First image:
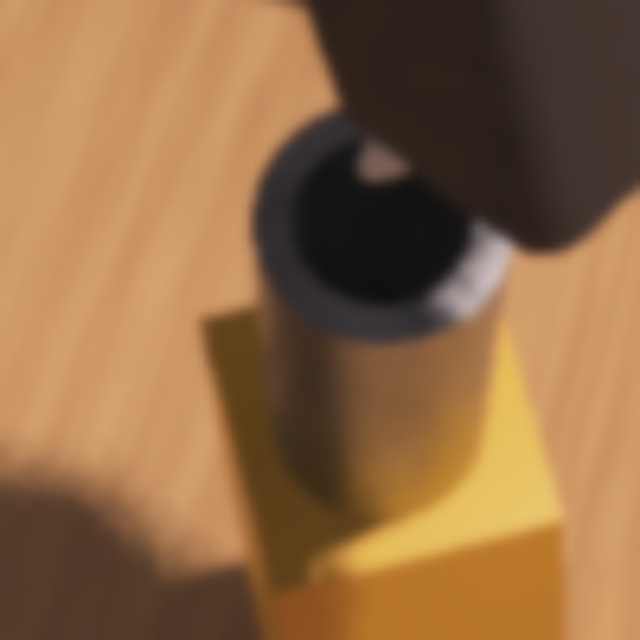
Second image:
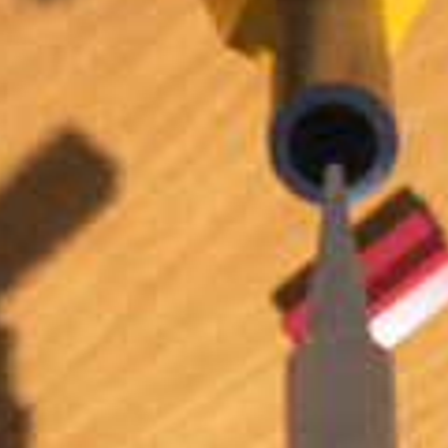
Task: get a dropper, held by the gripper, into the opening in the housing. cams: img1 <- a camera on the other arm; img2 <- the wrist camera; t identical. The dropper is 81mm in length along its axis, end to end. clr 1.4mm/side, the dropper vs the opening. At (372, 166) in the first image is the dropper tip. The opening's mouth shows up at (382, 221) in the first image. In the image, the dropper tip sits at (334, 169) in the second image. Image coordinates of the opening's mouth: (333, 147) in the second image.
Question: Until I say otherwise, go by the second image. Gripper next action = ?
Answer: Swing the dropper's rear end 17 degrees towards the camera, pivoting on its tip. Then slide it straight in.
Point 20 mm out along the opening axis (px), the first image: (384, 55)
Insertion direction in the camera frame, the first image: [-0.08, 0.26, 0.96]
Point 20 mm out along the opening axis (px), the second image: (336, 251)
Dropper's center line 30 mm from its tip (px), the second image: (341, 416)
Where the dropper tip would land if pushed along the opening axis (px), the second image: (333, 140)
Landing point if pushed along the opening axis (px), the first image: (372, 211)
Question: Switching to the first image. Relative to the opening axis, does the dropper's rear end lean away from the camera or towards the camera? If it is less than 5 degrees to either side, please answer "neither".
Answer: Towards
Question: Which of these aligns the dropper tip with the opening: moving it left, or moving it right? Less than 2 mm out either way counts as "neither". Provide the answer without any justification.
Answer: neither
